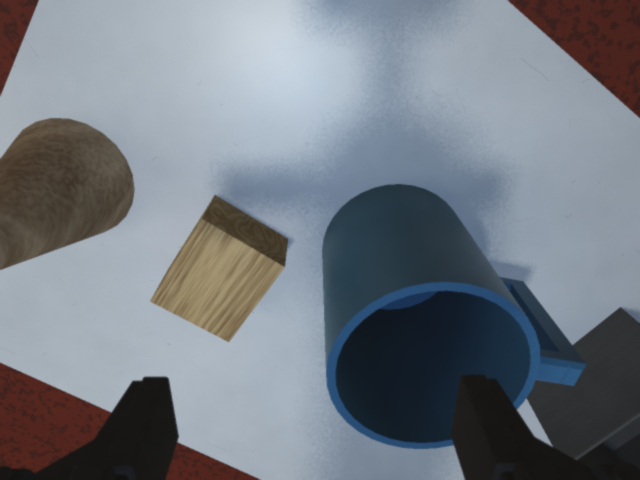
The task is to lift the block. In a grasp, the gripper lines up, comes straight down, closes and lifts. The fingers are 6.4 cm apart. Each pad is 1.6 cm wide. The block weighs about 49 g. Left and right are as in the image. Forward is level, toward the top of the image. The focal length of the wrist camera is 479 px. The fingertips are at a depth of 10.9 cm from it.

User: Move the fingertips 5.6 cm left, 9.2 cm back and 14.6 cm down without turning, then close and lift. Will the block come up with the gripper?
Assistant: No
